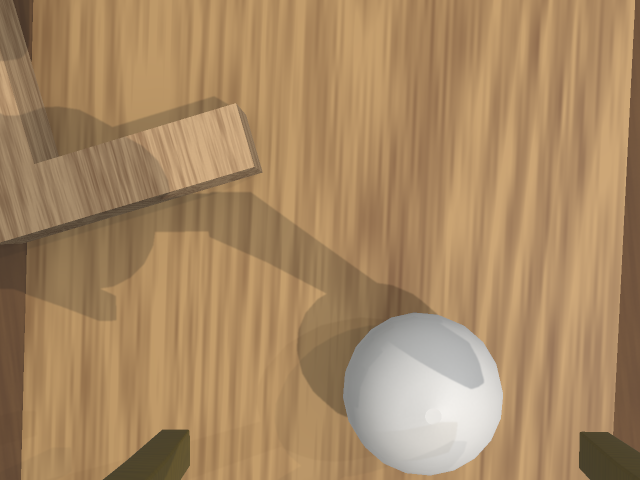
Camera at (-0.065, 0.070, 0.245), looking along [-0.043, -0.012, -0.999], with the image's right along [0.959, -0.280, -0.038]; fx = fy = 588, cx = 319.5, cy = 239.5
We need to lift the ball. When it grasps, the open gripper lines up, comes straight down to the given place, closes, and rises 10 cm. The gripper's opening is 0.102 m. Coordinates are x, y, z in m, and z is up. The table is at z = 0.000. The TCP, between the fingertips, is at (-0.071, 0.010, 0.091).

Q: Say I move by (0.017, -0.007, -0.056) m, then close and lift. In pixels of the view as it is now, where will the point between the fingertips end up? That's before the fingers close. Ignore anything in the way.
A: (424, 396)

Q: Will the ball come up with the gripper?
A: Yes

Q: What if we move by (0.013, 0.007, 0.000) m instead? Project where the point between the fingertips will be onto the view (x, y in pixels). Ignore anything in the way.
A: (421, 409)

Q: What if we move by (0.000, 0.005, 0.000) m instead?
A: (377, 432)

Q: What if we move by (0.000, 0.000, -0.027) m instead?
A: (376, 416)
